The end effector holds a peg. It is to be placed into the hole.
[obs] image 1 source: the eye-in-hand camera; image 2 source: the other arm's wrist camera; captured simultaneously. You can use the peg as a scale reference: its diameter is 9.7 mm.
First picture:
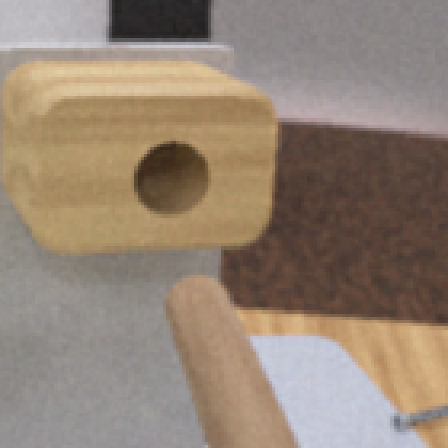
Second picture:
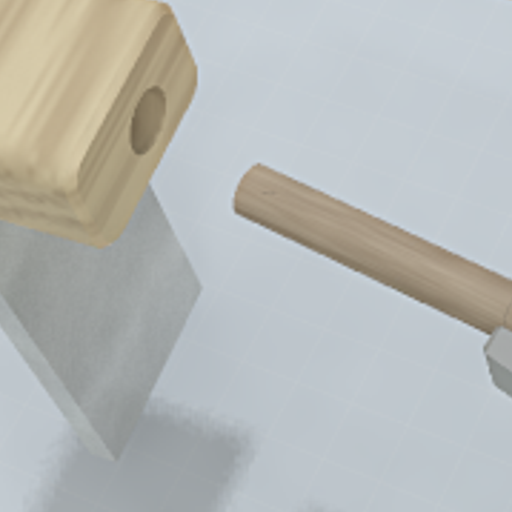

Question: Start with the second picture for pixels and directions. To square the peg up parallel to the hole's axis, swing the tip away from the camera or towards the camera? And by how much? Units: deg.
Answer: Towards, 4°

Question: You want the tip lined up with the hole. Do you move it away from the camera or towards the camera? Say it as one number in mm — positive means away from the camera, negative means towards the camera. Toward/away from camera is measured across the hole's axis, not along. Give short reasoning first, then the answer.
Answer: The second picture: tip at (249, 189), hole at (148, 120)
The first picture: tip at (197, 306), hole at (172, 179)
Let g be the gap along the axis, d the offset away from the second picture's camera, and s the offset downward in the second picture
s ≈ 6.9 mm
In the second picture it looks 20.0 mm out along the axis: 0.9 g + 0.44 d - 0.01 s = 20.0
In the first picture it looks 14.8 mm out along the axis: 0.38 g + 0.84 d - 0.38 s = 14.8
Solving: g = 15.6 mm, d = 13.7 mm
Final answer: -13.7

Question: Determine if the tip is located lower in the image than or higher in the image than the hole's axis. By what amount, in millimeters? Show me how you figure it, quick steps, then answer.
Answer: Tip at (249, 189), hole at (148, 120)
Gap along the axis ≈ 15.6 mm
Pushed straight in, it lands at (170, 167)
Its miss has a component of 39.8 px down in the image
Scale that way ≈ 5.8 px/mm
Offset = 39.8 / 5.8 = 6.9 mm
Final answer: Lower, 6.9 mm

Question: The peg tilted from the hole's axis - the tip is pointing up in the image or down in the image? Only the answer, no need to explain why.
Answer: Up

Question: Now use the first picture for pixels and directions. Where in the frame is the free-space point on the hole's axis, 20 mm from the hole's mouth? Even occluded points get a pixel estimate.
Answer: (214, 215)

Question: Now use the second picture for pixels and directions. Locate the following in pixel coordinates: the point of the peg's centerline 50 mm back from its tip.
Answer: (497, 306)

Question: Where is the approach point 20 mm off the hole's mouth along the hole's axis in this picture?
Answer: (253, 148)

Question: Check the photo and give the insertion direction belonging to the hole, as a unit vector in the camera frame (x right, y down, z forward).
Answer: [-0.92, -0.21, 0.32]

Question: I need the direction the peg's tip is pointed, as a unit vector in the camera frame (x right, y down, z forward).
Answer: [-0.85, -0.35, 0.39]

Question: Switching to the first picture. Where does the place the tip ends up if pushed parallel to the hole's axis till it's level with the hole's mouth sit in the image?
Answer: (166, 271)
